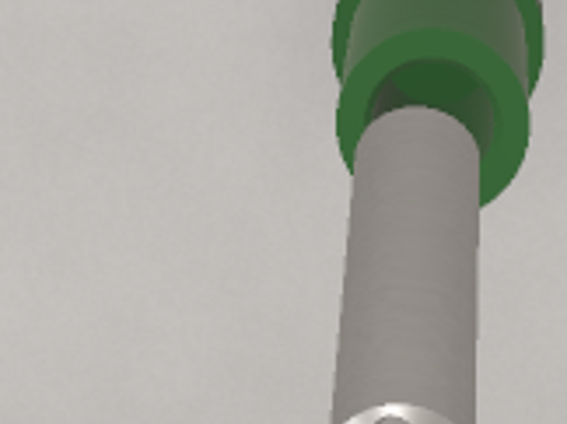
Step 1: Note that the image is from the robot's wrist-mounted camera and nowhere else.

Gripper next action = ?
Swing the held bit's tail end 13° nearer to the camera, pivoting on its leading end. Shift the held bit 1 mm to the right. Then slide it straight in.
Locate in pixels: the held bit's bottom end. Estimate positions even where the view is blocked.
(417, 156)
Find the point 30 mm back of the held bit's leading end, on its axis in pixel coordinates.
(407, 348)
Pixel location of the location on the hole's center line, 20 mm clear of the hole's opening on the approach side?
(428, 198)
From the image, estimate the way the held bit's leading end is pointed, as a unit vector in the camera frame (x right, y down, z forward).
[0.01, -0.73, 0.69]
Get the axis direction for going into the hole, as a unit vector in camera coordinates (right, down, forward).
[0.01, -0.56, 0.83]
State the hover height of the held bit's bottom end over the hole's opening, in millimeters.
10 mm
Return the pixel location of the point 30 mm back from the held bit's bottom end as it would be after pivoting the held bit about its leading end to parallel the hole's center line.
(408, 278)
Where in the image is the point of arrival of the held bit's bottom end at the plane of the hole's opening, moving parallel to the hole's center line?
(420, 122)
